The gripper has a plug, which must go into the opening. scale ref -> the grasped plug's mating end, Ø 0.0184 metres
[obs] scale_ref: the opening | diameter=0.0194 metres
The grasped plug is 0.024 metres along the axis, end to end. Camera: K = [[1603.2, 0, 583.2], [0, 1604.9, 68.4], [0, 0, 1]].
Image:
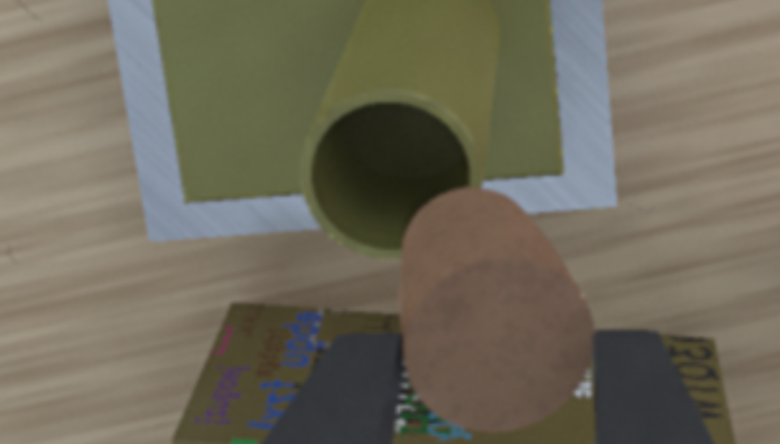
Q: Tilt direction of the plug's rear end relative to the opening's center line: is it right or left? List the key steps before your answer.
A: Leading end at (470, 251)
20 mm back along its center line: (495, 329)
If it were straight, that would be at (460, 331)
The difference has a component of 34.3 px right
At about 9.69 px/mm, that's 34.3 / 9.69 = 3.5 mm
Its rear end leans asin(3.5 / 20) = 10° that way, so its leading end points left
So: right
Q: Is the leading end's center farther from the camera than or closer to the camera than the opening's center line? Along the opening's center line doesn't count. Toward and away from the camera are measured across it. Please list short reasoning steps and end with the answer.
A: Leading end at (470, 251), opening at (390, 177)
Gap along the axis ≈ 12.0 mm
Pushed straight in, it lands at (475, 210)
Its miss has a component of 17.8 px farther from the camera
Scale that way ≈ 7.63 px/mm
Offset = 17.8 / 7.63 = 2.3 mm
So: farther
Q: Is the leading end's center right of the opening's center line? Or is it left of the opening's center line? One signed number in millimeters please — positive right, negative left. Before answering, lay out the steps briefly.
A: Leading end at (470, 251), opening at (390, 177)
Gap along the axis ≈ 12.0 mm
Pushed straight in, it lands at (475, 210)
Its miss has a component of 88.9 px right
Scale that way ≈ 8.25 px/mm
Offset = 88.9 / 8.25 = 10.8 mm
So: +10.8
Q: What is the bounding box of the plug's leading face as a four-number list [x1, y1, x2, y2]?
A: [401, 187, 537, 313]
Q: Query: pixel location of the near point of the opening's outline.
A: (404, 103)
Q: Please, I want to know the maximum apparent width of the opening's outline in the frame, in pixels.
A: 160
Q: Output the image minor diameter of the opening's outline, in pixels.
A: 147
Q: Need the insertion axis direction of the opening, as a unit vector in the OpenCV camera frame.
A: [-0.02, -0.30, 0.95]
